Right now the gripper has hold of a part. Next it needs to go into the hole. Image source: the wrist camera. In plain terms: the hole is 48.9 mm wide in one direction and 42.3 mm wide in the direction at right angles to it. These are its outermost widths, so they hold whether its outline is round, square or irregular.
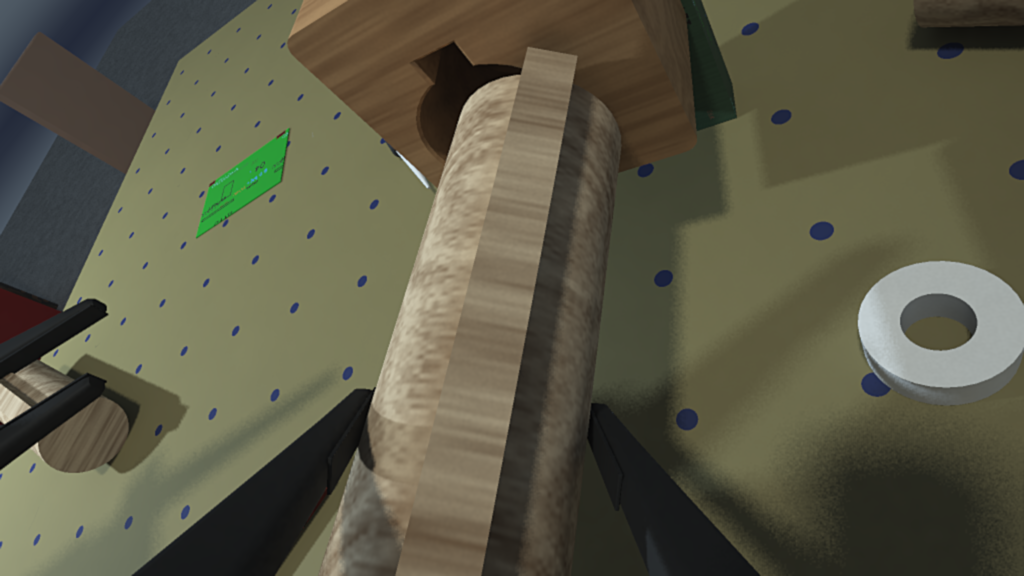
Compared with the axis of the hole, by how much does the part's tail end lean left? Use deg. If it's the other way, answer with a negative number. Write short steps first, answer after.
Tip at (538, 141)
50 mm back along its center line: (502, 313)
If it were straight, that would be at (524, 317)
The difference has a component of 22.3 px left
At about 4.7 px/mm, that's 22.3 / 4.7 = 4.7 mm
Its tail end leans asin(4.7 / 50) = 5° that way, so its tip points right
Answer: 5
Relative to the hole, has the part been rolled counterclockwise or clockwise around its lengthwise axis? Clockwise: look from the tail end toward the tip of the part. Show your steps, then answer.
Across its tip, its midline runs from (459, 126) to (618, 155)
Matched to the hole, that would run from (474, 161) to (613, 118)
So it's rolled about 36° clockwise
Answer: Clockwise
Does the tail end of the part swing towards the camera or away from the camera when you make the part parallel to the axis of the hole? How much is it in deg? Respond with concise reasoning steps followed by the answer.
If it were straight, the part would be seen about 47° from end-on
It's seen about 47° from end-on
Its tail end leans 47 - 47 = 0°
Answer: 0°
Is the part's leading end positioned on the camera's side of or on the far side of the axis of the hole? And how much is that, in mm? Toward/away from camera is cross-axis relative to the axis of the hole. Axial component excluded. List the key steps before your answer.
Tip at (538, 141), hole at (499, 132)
Gap along the axis ≈ 4.6 mm
Pushed straight in, it lands at (539, 127)
Its miss has a component of 8.6 px towards the camera
Scale that way ≈ 2.75 px/mm
Offset = 8.6 / 2.75 = 3.1 mm
Answer: Camera's side, 3.1 mm
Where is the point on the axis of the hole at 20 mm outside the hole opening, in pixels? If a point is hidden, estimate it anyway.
(492, 192)
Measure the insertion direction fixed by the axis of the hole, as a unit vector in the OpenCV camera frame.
[0.08, -0.87, 0.48]
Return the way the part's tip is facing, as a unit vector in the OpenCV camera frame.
[0.18, -0.86, 0.49]
